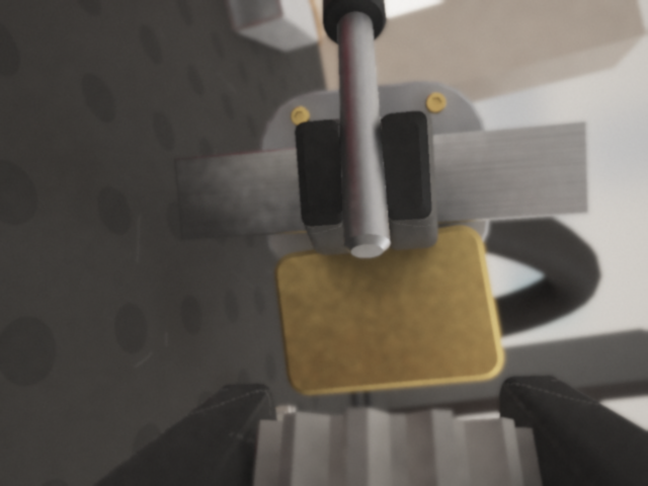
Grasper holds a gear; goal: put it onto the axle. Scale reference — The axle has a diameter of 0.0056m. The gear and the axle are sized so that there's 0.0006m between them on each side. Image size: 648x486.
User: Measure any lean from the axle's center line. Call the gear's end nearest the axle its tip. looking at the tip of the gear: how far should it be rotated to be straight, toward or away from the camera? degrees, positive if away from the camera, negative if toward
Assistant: -4°
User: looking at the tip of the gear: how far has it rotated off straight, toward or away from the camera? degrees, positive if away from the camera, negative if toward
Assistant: +4°
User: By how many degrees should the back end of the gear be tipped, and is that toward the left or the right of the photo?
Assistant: 2°, toward the right.
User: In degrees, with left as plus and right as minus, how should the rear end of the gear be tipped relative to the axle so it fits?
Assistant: -2°
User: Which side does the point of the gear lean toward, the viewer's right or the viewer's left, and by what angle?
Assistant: The viewer's right, 2°
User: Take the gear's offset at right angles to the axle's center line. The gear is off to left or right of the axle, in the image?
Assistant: Right
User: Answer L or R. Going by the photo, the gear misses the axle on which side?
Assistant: R
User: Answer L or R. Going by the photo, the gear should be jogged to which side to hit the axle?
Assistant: L
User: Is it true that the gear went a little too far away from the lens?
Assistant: No
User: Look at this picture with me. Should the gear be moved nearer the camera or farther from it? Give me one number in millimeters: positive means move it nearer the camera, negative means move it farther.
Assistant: -3.1 mm
